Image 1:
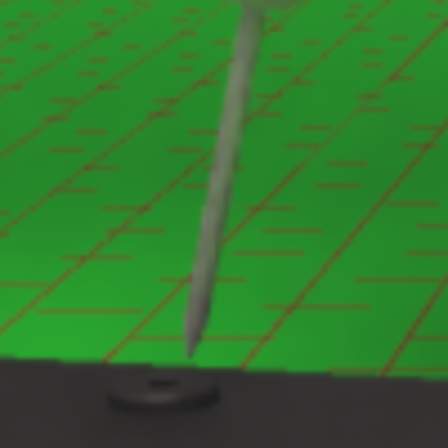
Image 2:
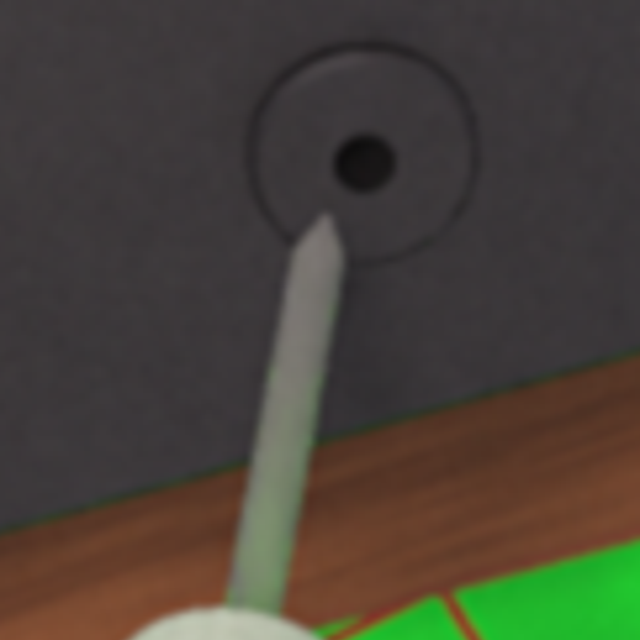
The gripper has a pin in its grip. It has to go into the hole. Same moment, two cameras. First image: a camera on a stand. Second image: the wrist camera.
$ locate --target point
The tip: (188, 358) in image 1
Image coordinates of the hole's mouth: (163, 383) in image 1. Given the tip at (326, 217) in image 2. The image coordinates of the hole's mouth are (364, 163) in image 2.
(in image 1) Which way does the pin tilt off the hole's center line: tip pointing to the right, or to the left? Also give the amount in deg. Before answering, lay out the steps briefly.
Tip at (188, 358)
20 mm back along its center line: (231, 133)
If it were straight, that would be at (176, 130)
The difference has a component of 54.9 px to the right
At about 11.7 px/mm, that's 54.9 / 11.7 = 4.7 mm
Its back end leans asin(4.7 / 20) = 14° that way, so its tip points to the left
Answer: 14 deg left
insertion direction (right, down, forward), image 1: [0.05, 0.98, 0.17]
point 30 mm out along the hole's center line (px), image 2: (425, 481)
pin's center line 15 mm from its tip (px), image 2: (287, 423)
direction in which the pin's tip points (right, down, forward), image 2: [0.16, -0.65, 0.74]
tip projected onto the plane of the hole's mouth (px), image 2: (323, 198)
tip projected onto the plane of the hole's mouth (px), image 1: (190, 381)
